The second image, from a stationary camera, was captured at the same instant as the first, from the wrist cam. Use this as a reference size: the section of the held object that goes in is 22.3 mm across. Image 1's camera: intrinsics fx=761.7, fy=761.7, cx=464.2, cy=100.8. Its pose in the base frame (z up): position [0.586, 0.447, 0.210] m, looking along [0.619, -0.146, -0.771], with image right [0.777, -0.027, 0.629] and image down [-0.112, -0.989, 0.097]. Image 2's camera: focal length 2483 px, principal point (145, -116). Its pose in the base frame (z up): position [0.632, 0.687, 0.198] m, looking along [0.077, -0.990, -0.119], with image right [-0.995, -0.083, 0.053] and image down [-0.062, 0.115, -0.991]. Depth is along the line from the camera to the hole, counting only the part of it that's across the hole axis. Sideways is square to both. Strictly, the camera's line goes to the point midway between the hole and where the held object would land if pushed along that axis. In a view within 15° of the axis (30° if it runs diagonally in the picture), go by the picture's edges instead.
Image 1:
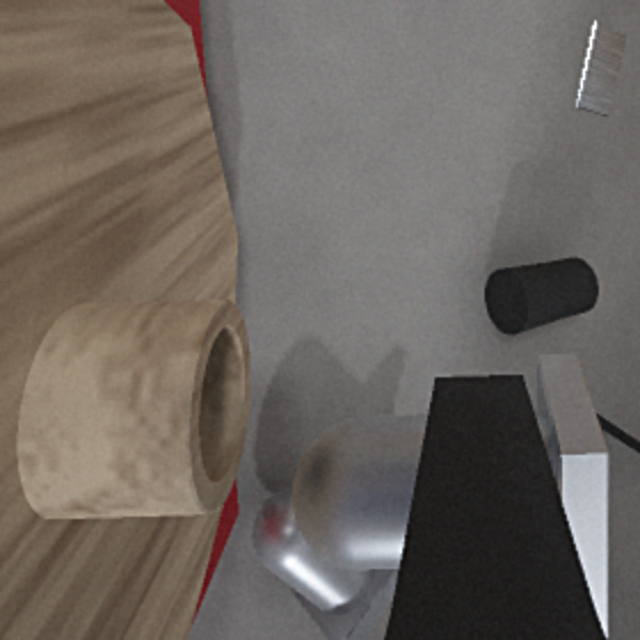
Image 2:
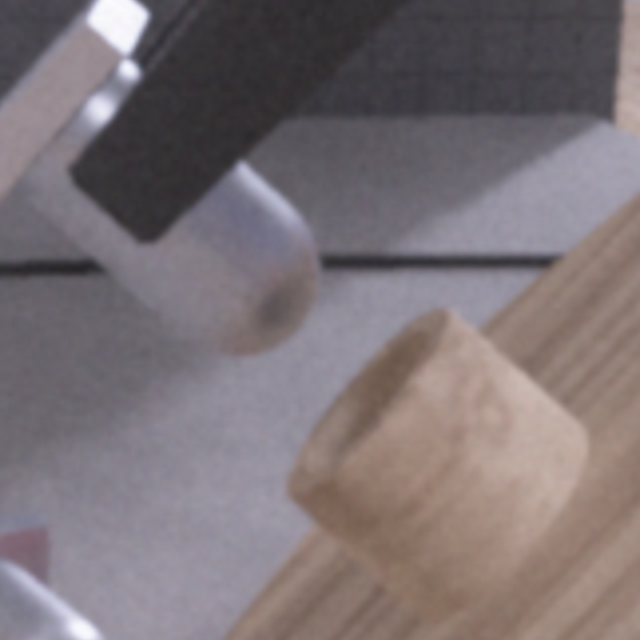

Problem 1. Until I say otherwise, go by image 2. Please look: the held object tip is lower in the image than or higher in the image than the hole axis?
higher
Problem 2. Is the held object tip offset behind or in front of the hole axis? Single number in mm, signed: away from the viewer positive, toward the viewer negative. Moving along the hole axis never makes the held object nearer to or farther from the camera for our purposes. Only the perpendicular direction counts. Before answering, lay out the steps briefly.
Image 2: tip at (297, 326), hole at (366, 400)
Image 1: tip at (294, 491), hole at (224, 401)
Let g be the gap along the axis, d the offset away from image 2's camera, and s the offset downward in image 2
s ≈ -1.2 mm
In image 2 it looks 12.9 mm out along the axis: 0.98 g + 0.21 d = 12.9
In image 1 it looks 14.1 mm across the axis (down is positive): 0.73 d - 0.68 s = 14.1
Solving: g = 9.3 mm, d = 18.2 mm
=> 18.2
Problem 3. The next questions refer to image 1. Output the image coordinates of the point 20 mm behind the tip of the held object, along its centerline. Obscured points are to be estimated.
(417, 488)
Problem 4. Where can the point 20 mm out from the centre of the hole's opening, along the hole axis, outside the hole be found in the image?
(352, 397)
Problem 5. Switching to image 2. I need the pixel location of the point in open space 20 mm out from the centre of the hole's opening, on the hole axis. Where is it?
(246, 293)
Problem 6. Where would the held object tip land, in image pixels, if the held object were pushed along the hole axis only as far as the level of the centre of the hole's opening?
(350, 373)
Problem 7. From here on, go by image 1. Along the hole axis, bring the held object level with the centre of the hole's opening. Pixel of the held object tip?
(237, 493)
